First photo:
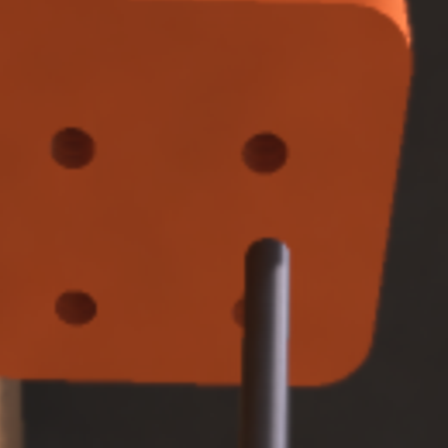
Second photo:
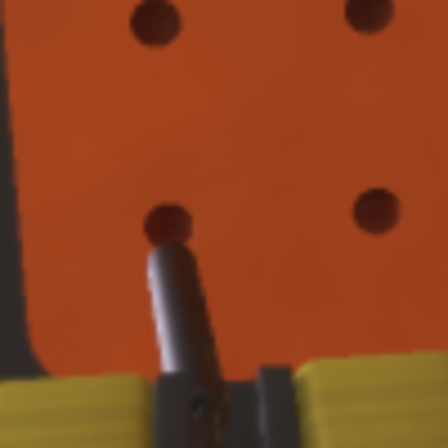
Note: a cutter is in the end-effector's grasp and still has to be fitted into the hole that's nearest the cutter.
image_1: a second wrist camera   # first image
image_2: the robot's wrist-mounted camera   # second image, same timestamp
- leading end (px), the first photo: (267, 254)
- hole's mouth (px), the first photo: (265, 153)
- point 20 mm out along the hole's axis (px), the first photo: (270, 301)
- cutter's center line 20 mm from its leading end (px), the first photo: (263, 420)
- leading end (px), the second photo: (171, 263)
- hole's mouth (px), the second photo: (168, 226)
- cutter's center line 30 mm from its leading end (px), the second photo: (203, 428)
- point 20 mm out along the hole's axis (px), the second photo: (175, 318)
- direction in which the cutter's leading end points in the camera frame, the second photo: [-0.19, -0.25, 0.95]
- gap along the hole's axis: 12.3 mm
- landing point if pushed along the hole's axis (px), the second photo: (167, 211)
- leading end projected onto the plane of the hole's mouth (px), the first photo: (264, 167)

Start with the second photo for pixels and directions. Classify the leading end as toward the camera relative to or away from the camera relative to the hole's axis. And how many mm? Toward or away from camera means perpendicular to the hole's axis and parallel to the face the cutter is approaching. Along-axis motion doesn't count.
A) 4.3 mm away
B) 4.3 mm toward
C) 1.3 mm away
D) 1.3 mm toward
D

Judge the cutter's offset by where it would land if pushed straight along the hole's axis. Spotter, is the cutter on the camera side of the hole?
Yes

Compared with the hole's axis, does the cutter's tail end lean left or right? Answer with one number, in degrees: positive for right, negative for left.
2

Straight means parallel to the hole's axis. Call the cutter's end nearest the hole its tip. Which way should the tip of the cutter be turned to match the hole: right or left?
Right

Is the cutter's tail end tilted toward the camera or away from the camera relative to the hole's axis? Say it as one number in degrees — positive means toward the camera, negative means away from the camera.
0
